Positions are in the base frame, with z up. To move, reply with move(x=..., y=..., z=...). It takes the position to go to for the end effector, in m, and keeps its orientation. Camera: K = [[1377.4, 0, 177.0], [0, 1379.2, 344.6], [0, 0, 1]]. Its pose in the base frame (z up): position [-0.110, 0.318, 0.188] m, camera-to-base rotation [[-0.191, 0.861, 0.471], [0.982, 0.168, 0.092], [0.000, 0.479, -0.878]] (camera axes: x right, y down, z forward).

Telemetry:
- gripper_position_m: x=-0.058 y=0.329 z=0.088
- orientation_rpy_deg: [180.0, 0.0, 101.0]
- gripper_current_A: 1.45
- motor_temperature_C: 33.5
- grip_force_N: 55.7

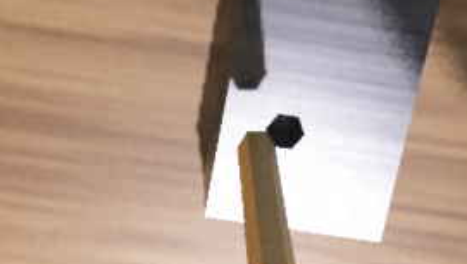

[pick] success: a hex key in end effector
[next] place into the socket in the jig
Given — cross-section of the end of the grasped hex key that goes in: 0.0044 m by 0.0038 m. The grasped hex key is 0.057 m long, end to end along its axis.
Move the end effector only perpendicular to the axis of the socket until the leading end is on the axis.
move(x=-0.057, y=0.333, z=0.088)
